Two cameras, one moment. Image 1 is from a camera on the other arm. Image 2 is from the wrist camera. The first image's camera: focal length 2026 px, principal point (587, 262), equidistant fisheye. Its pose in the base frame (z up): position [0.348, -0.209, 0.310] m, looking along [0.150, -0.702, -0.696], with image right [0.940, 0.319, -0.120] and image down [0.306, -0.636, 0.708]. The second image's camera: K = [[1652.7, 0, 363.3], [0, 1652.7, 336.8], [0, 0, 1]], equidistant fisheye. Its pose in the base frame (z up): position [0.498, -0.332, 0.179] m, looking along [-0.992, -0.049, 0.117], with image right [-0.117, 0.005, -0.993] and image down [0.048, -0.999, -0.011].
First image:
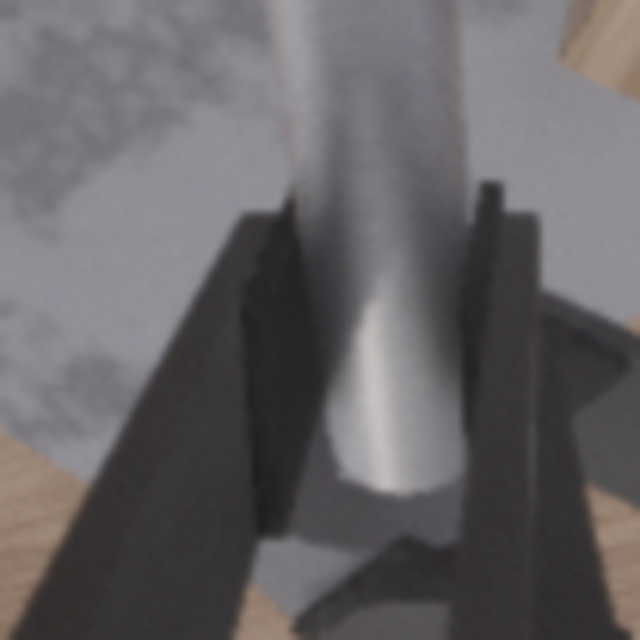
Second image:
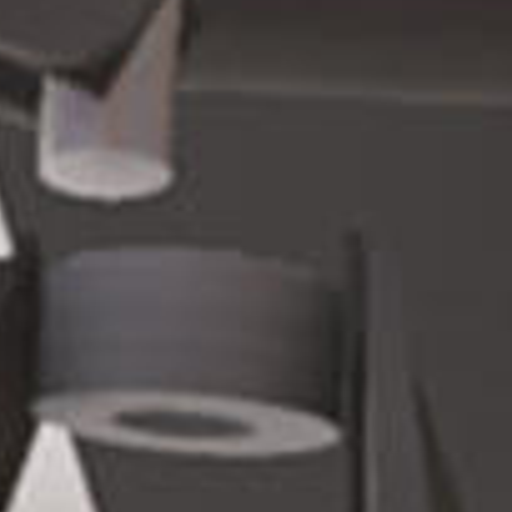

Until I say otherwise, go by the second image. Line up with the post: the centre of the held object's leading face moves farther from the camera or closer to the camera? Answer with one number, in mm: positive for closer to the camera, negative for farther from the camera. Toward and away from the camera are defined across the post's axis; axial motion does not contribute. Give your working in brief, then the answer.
The second image: leading end at (196, 291), post at (105, 173)
The first image: leading end at (381, 423), post at (408, 429)
Let g be the gap along the axis, d the offset away from the second image's camera, and s the offset to the right in the second image
s ≈ 8.2 mm
In the second image it looks 9.6 mm out along the axis: 0.93 g + 0.36 d - 0.01 s = 9.6
In the first image it looks -2.1 mm across the axis (right is positive): -1.0 d + 0.02 s = -2.1
Solving: g = 9.5 mm, d = 2.3 mm
Answer: 2.3

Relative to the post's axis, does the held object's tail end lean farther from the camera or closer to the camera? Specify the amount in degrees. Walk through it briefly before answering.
Leading end at (196, 291)
10 mm back along its center line: (186, 406)
If it were straight, that would be at (193, 406)
The difference has a component of 1.1 px farther from the camera
At about 2.77 px/mm, that's 1.1 / 2.77 = 0.4 mm
Its tail end leans asin(0.4 / 10) = 2° that way, so its leading end points closer to the camera
Answer: 2° farther

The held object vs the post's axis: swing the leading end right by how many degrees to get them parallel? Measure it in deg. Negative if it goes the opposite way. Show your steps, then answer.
Leading end at (196, 291)
10 mm back along its center line: (186, 406)
If it were straight, that would be at (193, 406)
The difference has a component of 6.6 px left
At about 11.93 px/mm, that's 6.6 / 11.93 = 0.6 mm
Its tail end leans asin(0.6 / 10) = 3° that way, so its leading end points right
Answer: -3

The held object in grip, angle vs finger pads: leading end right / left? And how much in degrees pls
3° right
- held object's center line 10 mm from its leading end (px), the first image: (386, 502)
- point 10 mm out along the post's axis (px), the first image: (417, 508)
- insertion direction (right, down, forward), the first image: [0.00, -0.67, -0.74]
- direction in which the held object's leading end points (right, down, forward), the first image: [0.03, -0.71, -0.70]
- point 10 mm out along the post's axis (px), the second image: (99, 285)
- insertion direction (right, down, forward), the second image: [0.00, -0.96, 0.27]
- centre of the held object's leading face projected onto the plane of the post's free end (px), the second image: (199, 187)
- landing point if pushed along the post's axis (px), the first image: (371, 346)
